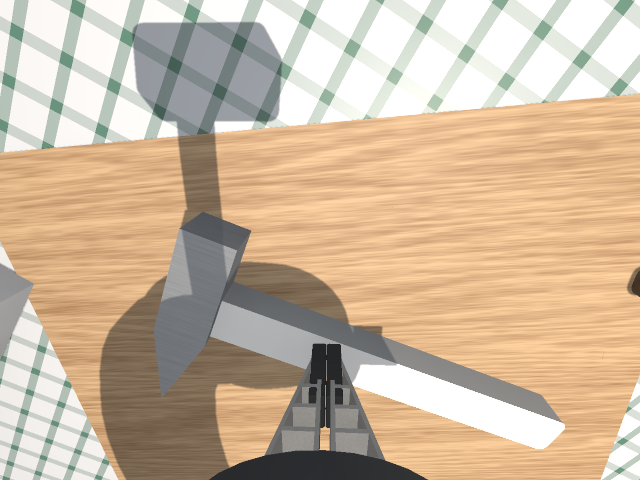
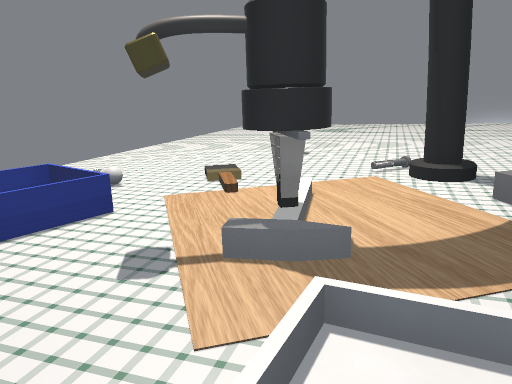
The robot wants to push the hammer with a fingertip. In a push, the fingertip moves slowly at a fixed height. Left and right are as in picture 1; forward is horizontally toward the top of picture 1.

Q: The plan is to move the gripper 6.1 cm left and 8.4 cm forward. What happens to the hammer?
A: It slides, and turns counterclockwise by about 25° (seen from above).

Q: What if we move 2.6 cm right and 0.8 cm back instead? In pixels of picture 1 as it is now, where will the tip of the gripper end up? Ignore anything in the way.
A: (378, 371)

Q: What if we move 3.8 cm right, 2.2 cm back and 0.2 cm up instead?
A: (401, 396)

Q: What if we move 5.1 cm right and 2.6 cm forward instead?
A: (437, 314)
